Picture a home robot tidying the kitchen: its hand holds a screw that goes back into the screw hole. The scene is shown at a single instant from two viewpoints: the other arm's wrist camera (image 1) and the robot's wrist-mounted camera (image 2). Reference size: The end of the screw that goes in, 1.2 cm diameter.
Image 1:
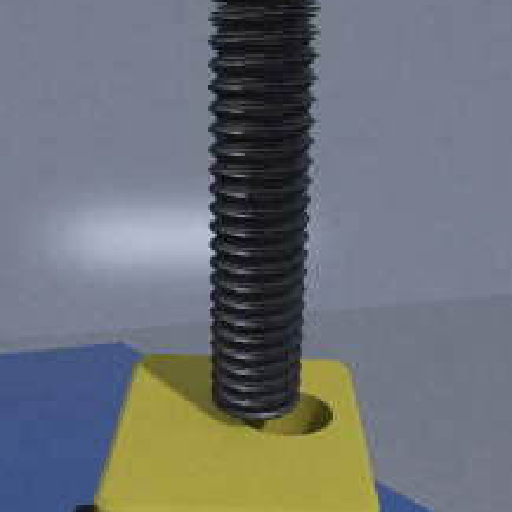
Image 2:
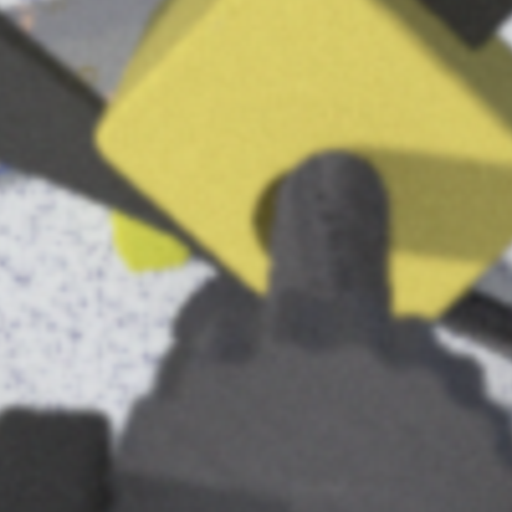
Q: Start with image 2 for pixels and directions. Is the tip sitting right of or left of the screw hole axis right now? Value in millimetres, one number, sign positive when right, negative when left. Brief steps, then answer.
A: Tip at (334, 199), screw hole at (311, 221)
Gap along the axis ≈ 1.9 mm
Pushed straight in, it lands at (334, 193)
Its miss has a component of 22.3 px right
Scale that way ≈ 9.32 px/mm
Offset = 22.3 / 9.32 = 2.4 mm
=> 2.4
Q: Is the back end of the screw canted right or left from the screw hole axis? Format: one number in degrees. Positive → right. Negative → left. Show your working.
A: Tip at (334, 199)
50 mm back along its center line: (323, 388)
If it were straight, that would be at (328, 410)
The difference has a component of 6.0 px left
At about 12.52 px/mm, that's 6.0 / 12.52 = 0.5 mm
Its back end leans asin(0.5 / 50) = 1° that way, so its tip points right
=> -1
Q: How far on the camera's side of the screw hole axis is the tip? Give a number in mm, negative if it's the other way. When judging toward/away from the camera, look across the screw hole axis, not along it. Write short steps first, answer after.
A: Image 2: tip at (334, 199), screw hole at (311, 221)
Image 1: tip at (255, 399), screw hole at (285, 412)
Let g be the gap along the axis, d the offset away from image 2's camera, and s the offset to the right in image 2
s ≈ 2.4 mm
In image 2 it looks -2.5 mm out along the axis: 0.35 g + 0.94 d - 0.02 s = -2.5
In image 1 it looks 1.3 mm out along the axis: 0.88 g + 0.34 d + 0.34 s = 1.3
Solving: g = 1.8 mm, d = -3.3 mm
=> 3.3
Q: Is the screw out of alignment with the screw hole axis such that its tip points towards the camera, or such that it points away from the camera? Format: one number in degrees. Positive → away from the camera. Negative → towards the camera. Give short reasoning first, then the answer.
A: Tip at (334, 199)
50 mm back along its center line: (323, 388)
If it were straight, that would be at (328, 410)
The difference has a component of 21.7 px towards the camera
At about 11.25 px/mm, that's 21.7 / 11.25 = 1.9 mm
Its back end leans asin(1.9 / 50) = 2° that way, so its tip points away from the camera
=> 2
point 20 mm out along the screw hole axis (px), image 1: (294, 268)
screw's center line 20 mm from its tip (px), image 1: (258, 254)
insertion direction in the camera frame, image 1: [-0.03, 0.86, 0.51]
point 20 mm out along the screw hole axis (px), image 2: (306, 293)
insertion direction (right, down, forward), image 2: [0.02, -0.39, 0.92]
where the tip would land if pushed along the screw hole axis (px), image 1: (255, 412)
